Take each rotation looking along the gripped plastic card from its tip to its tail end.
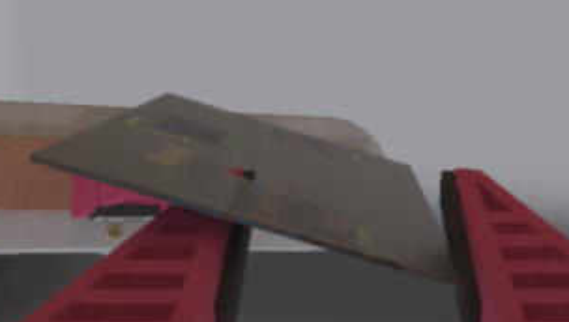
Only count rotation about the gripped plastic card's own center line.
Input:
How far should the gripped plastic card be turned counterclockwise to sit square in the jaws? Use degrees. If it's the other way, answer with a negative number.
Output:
-17.0

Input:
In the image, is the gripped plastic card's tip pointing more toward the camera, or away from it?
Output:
Away
